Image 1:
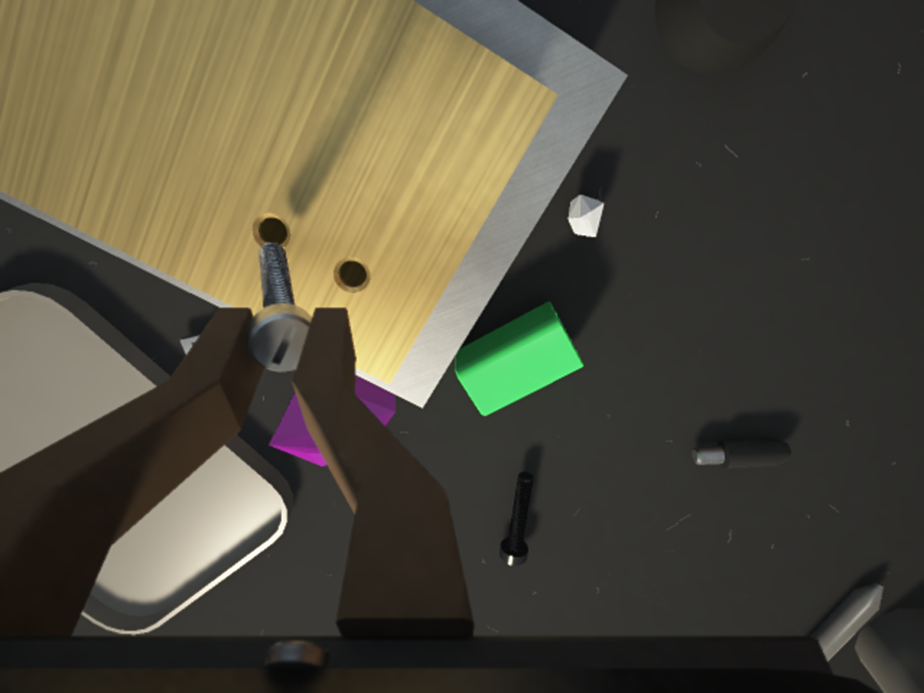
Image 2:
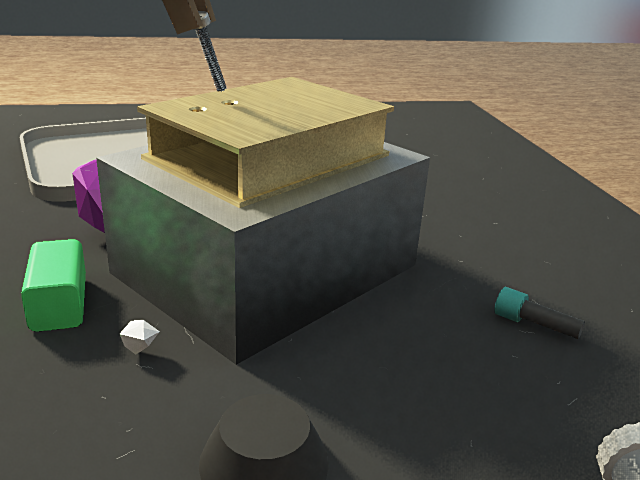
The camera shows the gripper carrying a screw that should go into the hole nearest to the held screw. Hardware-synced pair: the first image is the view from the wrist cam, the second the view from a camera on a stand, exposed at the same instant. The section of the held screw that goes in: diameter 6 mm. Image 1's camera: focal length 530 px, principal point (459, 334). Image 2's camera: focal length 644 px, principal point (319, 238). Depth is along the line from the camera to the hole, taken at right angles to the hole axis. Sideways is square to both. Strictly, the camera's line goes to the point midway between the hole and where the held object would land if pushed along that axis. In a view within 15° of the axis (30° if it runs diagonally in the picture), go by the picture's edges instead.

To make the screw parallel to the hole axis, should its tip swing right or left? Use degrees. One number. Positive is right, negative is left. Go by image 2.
-16
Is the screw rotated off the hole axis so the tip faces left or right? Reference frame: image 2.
right
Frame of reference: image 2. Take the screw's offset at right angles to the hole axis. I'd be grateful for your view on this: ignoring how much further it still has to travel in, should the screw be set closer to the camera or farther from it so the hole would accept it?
farther
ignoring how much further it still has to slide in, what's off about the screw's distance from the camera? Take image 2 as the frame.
it's too close
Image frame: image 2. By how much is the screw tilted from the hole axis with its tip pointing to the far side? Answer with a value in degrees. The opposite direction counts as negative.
15
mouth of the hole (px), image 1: (271, 232)
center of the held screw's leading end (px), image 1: (272, 253)
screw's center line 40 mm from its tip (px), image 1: (283, 338)
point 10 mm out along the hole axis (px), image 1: (256, 240)
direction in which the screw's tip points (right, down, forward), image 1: [-0.33, -0.49, 0.81]
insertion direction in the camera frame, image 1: [0.00, -0.36, 0.93]
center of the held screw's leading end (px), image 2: (221, 89)
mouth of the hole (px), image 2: (229, 102)
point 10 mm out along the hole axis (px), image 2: (229, 84)
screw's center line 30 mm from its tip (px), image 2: (204, 38)
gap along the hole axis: 7.4 mm
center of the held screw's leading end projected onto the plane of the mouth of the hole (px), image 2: (222, 102)
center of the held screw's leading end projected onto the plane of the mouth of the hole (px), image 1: (282, 247)
